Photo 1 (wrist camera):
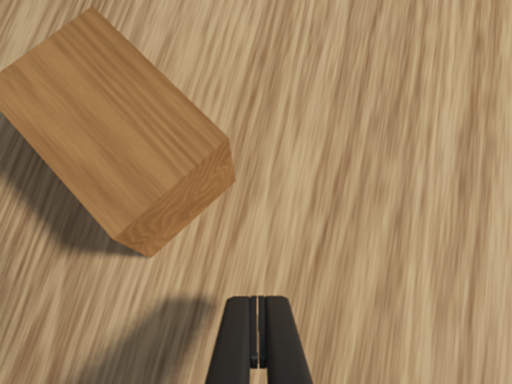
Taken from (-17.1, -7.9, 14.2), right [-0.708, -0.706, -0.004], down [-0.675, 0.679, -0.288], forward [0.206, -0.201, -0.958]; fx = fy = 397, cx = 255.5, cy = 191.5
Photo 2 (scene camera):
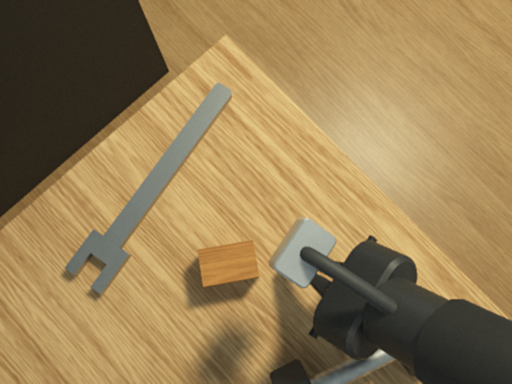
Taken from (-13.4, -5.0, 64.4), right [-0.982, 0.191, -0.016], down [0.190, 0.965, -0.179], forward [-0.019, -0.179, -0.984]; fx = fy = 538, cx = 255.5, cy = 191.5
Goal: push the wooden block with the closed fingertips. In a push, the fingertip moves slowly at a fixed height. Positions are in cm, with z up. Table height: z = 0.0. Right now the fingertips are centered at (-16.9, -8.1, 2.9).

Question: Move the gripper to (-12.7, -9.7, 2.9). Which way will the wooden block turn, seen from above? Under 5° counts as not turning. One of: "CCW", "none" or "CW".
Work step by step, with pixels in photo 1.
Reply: The push goes from (257, 300) to (195, 161).
In photo 1, it goes mostly up.
The center of mass is at (123, 139). Projected to the push's height, it's at (113, 127).
The push's line passes right of the center of mass.
Pushing up, right of the center of mass, turns it counterclockwise.
Answer: CCW
